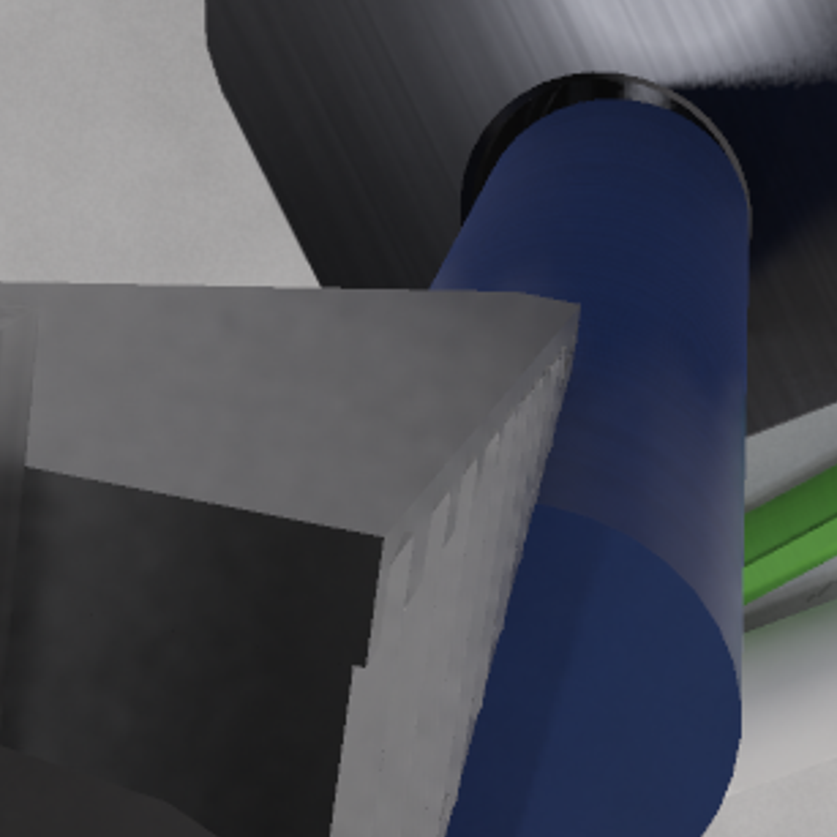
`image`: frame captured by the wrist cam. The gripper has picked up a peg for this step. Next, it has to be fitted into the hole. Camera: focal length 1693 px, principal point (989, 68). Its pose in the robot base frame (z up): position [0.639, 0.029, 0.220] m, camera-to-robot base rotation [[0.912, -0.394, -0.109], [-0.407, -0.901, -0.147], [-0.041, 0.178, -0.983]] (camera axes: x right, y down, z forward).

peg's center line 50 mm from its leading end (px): (565, 425)
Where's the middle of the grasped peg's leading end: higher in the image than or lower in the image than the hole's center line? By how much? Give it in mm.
lower, 0.4 mm
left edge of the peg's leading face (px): (480, 232)
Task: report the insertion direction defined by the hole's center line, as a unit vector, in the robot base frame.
[0.00, 0.00, -1.00]
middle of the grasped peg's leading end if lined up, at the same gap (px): (598, 222)
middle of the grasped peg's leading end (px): (615, 226)
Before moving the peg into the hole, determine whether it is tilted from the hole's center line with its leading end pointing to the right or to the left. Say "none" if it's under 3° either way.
left
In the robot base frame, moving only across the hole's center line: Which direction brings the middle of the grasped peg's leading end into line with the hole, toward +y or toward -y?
+y
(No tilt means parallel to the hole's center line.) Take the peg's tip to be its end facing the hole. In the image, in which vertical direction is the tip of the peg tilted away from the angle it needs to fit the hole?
Up
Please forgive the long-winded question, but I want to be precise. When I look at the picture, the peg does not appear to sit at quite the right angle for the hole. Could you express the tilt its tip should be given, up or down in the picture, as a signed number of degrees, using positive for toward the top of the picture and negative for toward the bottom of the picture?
-3°
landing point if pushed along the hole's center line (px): (622, 219)
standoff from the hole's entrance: 2.7 mm
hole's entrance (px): (605, 216)
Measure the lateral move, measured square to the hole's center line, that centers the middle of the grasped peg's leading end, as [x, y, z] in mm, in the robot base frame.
[-1.5, 1.1, 0.0]
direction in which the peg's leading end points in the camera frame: [-0.13, -0.23, 0.97]
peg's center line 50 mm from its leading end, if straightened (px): (453, 397)
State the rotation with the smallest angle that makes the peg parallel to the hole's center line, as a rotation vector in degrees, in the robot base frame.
[-7, -8, 0]
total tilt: 10°
